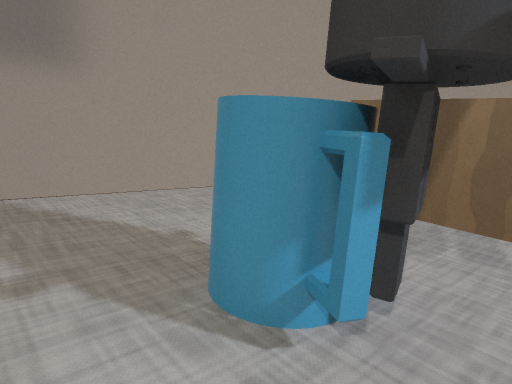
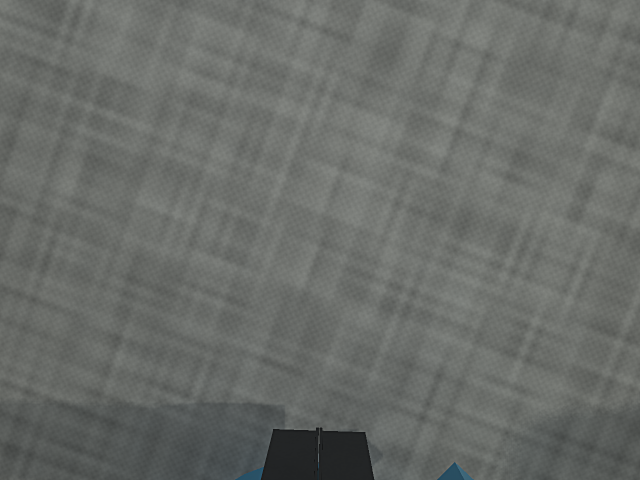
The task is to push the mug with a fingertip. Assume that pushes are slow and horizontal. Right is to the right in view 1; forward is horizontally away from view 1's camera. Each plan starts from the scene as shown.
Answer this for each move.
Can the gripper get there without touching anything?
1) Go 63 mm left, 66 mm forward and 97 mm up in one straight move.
No
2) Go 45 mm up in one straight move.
Yes
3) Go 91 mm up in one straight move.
Yes
